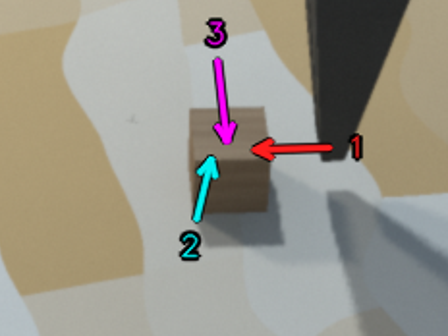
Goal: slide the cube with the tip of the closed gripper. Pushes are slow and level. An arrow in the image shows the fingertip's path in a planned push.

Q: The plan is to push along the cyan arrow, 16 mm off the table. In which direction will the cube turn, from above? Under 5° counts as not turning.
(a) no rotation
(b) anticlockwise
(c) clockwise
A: c
